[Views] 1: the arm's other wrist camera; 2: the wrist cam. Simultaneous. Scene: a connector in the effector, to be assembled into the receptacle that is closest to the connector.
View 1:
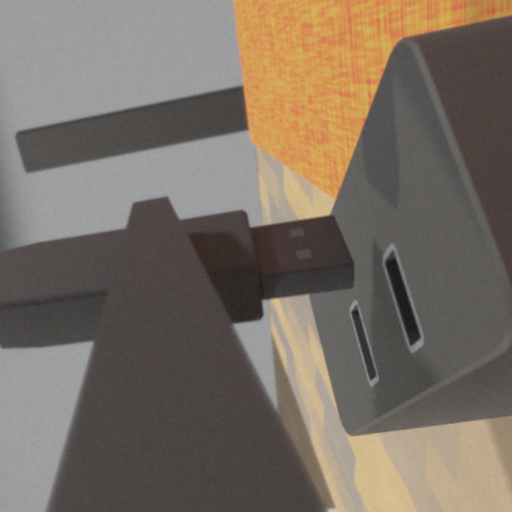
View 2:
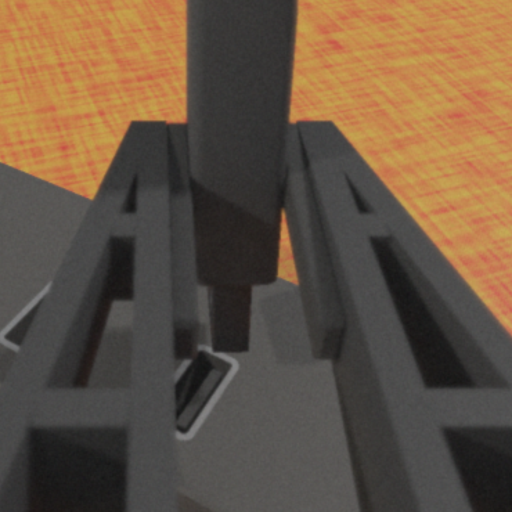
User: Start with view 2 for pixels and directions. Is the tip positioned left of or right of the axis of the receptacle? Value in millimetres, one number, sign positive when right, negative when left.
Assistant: 3.6
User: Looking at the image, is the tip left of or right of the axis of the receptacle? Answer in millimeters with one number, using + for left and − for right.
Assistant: -3.6
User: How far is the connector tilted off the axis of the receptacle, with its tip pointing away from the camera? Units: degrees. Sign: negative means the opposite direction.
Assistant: -4
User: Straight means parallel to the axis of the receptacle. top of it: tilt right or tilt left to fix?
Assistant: right
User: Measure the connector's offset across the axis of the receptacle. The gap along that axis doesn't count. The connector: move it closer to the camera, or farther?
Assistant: Closer
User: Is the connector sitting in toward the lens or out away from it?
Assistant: out
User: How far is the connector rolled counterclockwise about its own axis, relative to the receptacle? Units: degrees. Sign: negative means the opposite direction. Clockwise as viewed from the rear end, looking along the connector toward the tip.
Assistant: 32
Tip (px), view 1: (343, 250)
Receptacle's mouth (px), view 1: (402, 297)
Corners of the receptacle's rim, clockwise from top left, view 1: (393, 248), (422, 337), (410, 347), (384, 262)
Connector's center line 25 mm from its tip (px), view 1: (164, 275)
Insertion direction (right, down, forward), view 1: [0.98, -0.17, -0.12]
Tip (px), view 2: (226, 319)
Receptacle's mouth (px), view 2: (193, 390)
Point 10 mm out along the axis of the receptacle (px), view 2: (196, 337)
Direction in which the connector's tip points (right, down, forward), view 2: [0.02, 0.84, 0.54]
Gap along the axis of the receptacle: 5.6 mm
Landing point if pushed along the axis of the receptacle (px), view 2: (224, 348)
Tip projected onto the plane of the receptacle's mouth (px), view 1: (385, 242)
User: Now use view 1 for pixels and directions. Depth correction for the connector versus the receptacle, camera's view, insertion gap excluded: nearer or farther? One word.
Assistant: nearer
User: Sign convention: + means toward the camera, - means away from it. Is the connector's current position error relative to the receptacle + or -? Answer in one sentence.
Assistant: The error is -.
